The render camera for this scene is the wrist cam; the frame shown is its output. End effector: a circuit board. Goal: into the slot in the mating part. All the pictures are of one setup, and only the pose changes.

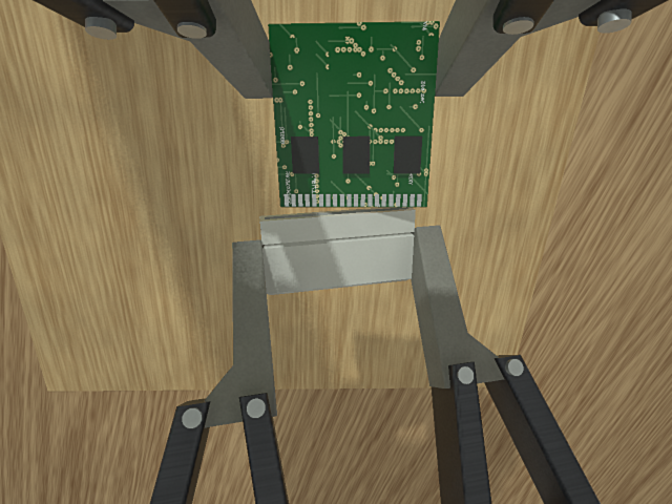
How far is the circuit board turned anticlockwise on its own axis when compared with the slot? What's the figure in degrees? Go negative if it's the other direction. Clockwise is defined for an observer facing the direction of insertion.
-14
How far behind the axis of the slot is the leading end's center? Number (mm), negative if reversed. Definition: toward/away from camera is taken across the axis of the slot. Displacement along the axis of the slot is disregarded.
-0.7
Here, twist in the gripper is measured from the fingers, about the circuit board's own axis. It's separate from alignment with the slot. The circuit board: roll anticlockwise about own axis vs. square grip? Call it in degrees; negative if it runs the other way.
-1
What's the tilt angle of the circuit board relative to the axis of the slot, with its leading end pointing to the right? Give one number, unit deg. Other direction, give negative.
0
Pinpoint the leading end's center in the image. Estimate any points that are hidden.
(353, 206)
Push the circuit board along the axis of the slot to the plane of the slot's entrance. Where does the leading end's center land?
(353, 213)
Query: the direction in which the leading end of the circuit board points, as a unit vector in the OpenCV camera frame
[0.01, 0.93, 0.37]

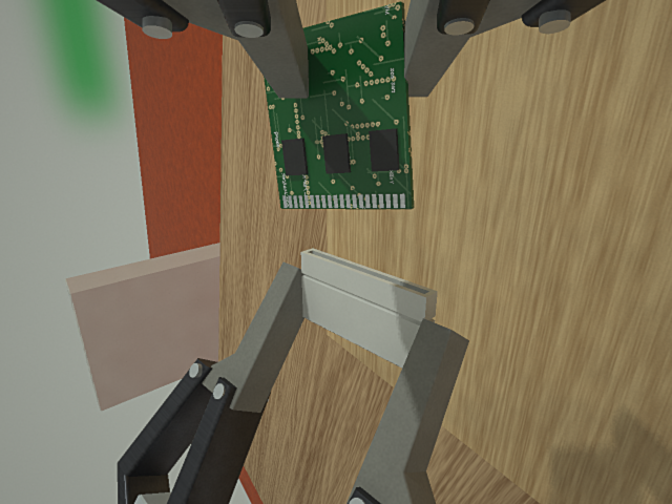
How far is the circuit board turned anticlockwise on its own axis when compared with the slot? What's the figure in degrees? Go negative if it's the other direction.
13
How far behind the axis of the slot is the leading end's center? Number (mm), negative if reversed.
5.2
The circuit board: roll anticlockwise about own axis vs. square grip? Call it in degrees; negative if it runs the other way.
-29
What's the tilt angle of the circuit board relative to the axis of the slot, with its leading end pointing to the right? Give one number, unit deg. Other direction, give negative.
6
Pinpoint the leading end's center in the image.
(341, 208)
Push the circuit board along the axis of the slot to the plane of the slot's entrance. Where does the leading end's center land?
(341, 262)
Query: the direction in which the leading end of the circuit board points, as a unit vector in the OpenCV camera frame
[0.09, 0.96, 0.25]
